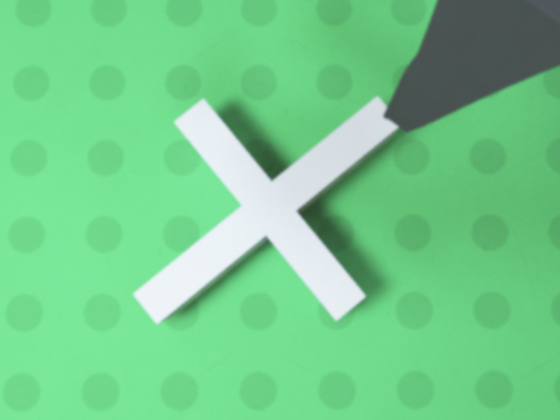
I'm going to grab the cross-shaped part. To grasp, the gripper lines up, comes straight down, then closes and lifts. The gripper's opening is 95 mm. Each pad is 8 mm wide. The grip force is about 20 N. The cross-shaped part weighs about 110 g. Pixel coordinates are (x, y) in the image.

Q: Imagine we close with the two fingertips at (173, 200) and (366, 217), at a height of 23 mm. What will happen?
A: It's held firmly, and lifts cleanly.
